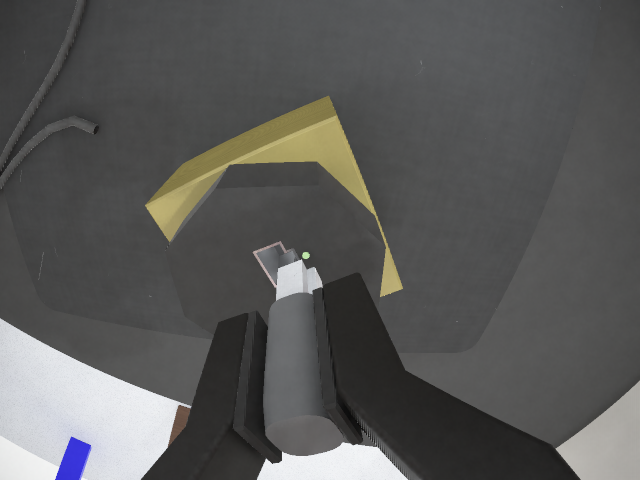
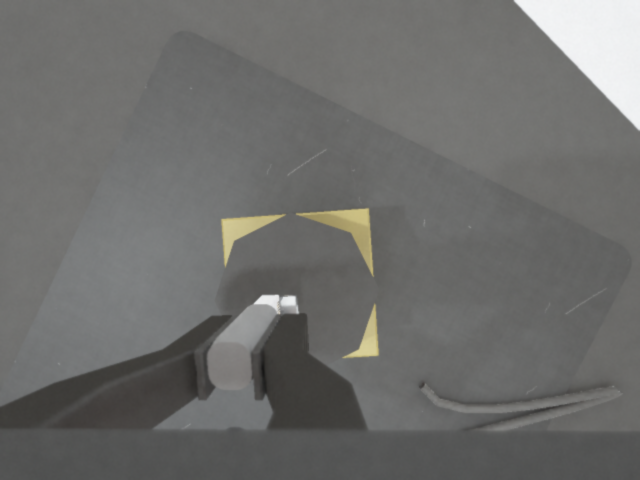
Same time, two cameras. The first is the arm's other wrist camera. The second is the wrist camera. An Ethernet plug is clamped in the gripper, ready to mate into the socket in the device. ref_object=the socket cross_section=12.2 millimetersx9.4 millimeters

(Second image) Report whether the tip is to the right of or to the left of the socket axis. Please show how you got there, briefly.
Tip at [271, 309], socket at [287, 311]
Gap along the axis ≈ 6.6 mm
Pushed straight in, it lands at [273, 306]
Its miss has a component of 13.6 px to the left
Scale that way ≈ 2.45 px/mm
Offset = 13.6 / 2.45 = 5.6 mm
Answer: left

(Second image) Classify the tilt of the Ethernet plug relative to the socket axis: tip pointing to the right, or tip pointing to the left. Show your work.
Tip at [271, 309]
30 mm back along its center line: [248, 340]
If it were straight, that would be at [255, 333]
The difference has a component of 6.6 px to the left
At about 3.34 px/mm, that's 6.6 / 3.34 = 2.0 mm
Its rear end leans asin(2.0 / 30) = 4° that way, so its tip points to the right
Answer: right

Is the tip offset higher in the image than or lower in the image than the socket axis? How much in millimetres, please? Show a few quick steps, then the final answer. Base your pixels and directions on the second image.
Tip at [271, 309], socket at [287, 311]
Gap along the axis ≈ 6.6 mm
Pushed straight in, it lands at [273, 306]
Its miss has a component of 5.6 px toward the top of the picture
Scale that way ≈ 2.44 px/mm
Offset = 5.6 / 2.44 = 2.3 mm
Answer: 2.3 mm higher

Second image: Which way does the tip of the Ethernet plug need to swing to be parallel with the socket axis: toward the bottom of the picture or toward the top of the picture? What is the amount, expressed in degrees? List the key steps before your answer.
Tip at [271, 309]
30 mm back along its center line: [248, 340]
If it were straight, that would be at [255, 333]
The difference has a component of 7.2 px toward the bottom of the picture
At about 3.33 px/mm, that's 7.2 / 3.33 = 2.2 mm
Its rear end leans asin(2.2 / 30) = 4° that way, so its tip points toward the top of the picture
Answer: 4° down

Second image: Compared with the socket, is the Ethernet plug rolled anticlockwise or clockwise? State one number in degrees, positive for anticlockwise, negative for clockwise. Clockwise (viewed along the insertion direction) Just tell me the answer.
-1

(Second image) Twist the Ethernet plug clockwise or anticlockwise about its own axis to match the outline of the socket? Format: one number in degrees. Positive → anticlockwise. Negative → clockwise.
1

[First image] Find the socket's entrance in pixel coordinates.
[277, 265]

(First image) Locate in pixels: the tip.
[298, 280]

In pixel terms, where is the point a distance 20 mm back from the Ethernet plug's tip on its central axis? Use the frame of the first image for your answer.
[300, 331]

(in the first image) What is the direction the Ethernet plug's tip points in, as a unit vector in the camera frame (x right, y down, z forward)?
[-0.07, -0.44, 0.90]

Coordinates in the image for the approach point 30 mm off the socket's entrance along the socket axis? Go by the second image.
[277, 334]

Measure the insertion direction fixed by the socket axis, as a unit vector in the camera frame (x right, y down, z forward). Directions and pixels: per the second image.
[0.01, -0.02, 1.00]

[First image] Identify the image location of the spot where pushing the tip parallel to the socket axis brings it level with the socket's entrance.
[299, 266]

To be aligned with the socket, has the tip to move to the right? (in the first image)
no

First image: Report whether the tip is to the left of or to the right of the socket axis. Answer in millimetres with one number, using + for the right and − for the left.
6.0
